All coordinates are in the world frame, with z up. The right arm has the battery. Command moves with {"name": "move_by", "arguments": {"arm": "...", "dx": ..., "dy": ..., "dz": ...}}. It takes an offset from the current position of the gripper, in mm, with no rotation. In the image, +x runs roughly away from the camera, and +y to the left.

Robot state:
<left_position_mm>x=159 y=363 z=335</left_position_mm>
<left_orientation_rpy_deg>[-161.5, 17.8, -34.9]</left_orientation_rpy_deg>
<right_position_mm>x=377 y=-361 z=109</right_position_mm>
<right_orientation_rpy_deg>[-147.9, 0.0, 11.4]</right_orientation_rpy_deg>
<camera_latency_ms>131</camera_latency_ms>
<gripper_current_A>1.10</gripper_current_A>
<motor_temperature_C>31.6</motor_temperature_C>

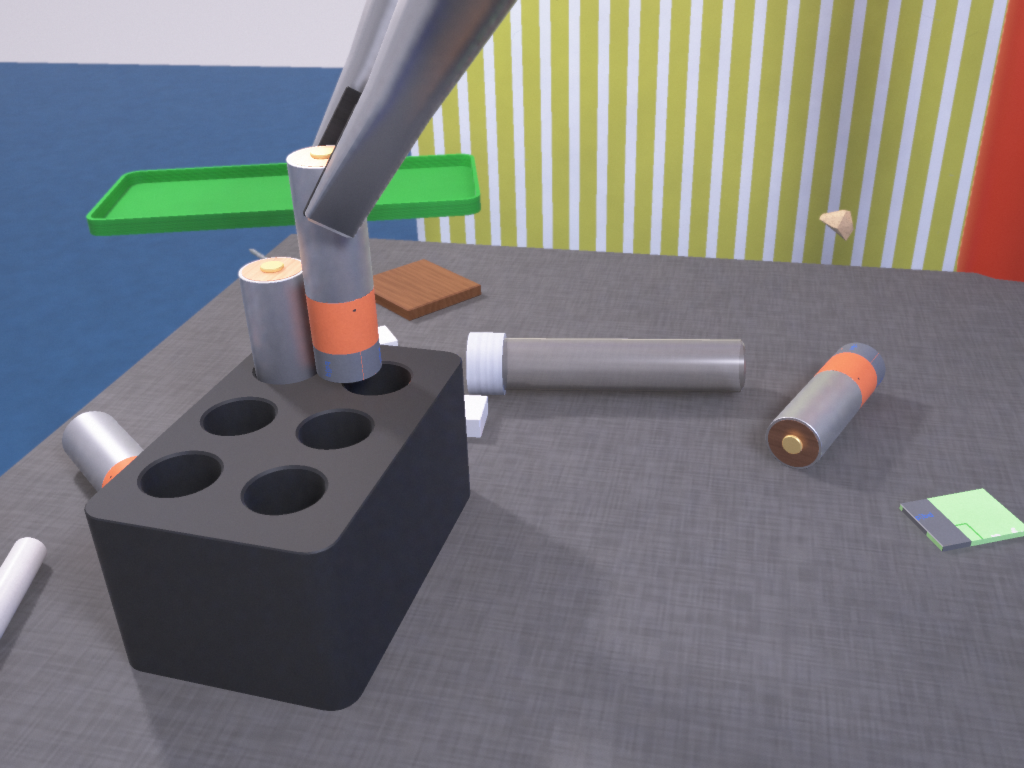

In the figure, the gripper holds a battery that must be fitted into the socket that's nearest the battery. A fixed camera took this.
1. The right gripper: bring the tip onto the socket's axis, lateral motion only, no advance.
{"name": "move_by", "arguments": {"arm": "right", "dx": -4, "dy": -9, "dz": 0}}
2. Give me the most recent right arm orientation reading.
[-147.9, 0.0, 11.4]
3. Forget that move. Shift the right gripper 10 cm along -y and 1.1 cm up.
{"name": "move_by", "arguments": {"arm": "right", "dx": 0, "dy": -100, "dz": 11}}
